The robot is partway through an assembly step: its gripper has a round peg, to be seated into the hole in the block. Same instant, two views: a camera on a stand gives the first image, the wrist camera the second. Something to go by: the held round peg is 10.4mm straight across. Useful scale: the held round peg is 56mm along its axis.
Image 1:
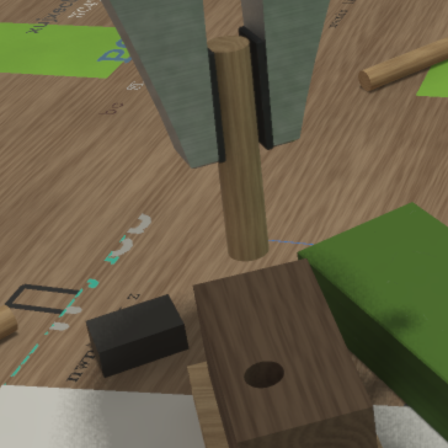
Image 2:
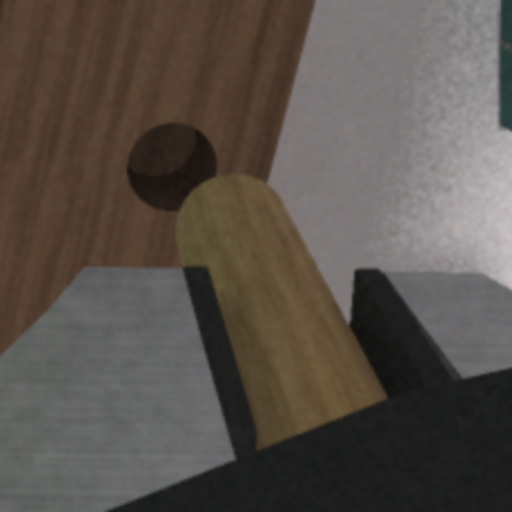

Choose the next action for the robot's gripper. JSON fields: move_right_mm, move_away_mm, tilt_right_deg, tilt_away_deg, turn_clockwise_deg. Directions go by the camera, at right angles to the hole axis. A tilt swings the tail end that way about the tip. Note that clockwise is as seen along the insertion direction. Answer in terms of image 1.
{"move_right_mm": -0.9, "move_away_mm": 3.9, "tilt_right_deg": -2, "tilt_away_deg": -2, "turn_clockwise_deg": 0}
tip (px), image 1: [248, 250]
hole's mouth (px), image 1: [264, 374]
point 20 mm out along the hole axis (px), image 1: [254, 314]
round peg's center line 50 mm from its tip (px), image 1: [229, 67]
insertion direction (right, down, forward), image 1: [0.09, 0.89, 0.44]
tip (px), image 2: [232, 229]
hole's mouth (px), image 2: [172, 167]
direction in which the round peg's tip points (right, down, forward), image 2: [0.00, -0.32, 0.95]
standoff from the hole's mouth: 42.6 mm
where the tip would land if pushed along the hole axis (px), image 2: [175, 135]
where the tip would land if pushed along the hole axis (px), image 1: [269, 383]
